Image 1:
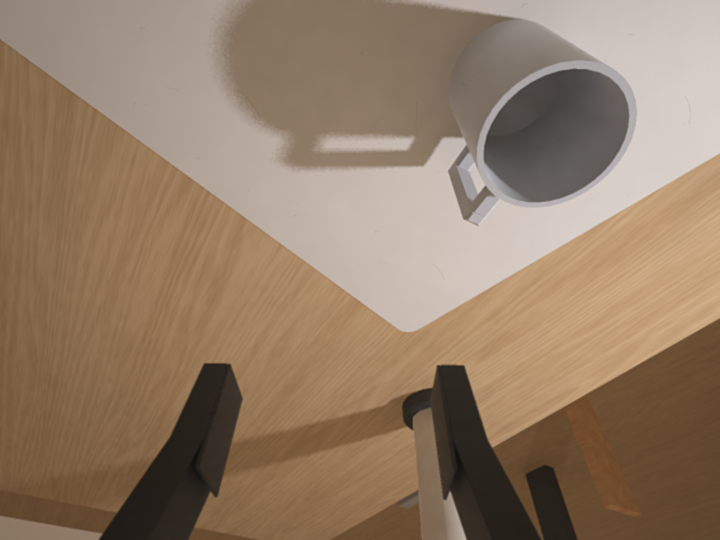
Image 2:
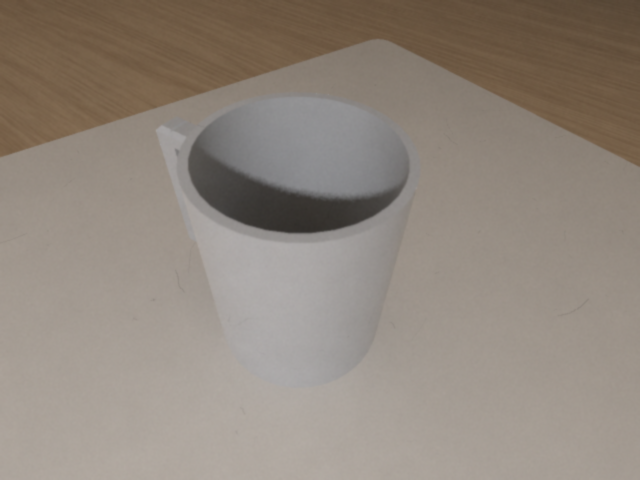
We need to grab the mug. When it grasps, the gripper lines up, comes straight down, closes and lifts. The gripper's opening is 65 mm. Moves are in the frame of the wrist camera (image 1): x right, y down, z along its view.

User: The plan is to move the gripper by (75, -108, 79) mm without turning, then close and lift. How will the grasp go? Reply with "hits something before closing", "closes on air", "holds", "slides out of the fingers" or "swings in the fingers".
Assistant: holds
